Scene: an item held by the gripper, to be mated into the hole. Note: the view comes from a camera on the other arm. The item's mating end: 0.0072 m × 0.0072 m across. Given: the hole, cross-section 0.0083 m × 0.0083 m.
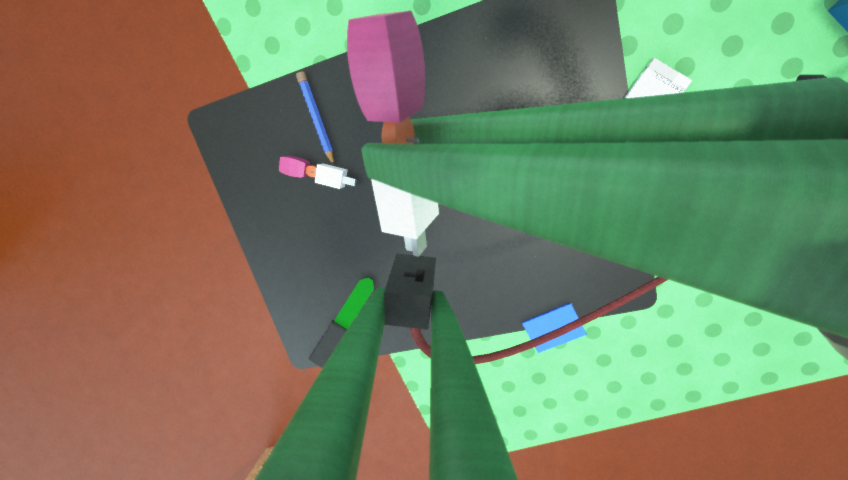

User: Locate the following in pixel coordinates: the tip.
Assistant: (415, 250)
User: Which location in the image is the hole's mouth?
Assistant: (414, 275)
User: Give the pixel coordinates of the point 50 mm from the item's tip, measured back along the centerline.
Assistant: (397, 128)
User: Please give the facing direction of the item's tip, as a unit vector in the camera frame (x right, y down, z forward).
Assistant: [0.10, 0.82, 0.56]
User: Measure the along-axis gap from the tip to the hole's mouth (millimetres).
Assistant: 9.0 mm
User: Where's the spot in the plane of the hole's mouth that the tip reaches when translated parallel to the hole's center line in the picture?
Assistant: (414, 268)
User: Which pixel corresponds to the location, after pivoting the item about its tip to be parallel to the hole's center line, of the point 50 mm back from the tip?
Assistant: (420, 125)
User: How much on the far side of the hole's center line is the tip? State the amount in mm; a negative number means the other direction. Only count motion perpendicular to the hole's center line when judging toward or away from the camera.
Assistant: 4.8
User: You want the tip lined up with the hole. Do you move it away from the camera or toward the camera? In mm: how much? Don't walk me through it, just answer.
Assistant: toward, 4.8 mm
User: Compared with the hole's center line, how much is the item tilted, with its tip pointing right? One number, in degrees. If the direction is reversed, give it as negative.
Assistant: 9
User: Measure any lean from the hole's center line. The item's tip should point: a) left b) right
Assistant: a
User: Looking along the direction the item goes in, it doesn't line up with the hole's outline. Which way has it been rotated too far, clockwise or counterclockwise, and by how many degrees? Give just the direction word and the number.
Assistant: clockwise 21
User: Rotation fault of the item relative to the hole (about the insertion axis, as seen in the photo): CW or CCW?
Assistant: CW
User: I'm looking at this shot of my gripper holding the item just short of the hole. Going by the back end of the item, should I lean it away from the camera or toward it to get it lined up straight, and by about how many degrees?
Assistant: Away from the camera, 3°
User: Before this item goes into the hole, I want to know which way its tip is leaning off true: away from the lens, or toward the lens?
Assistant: Away from the lens
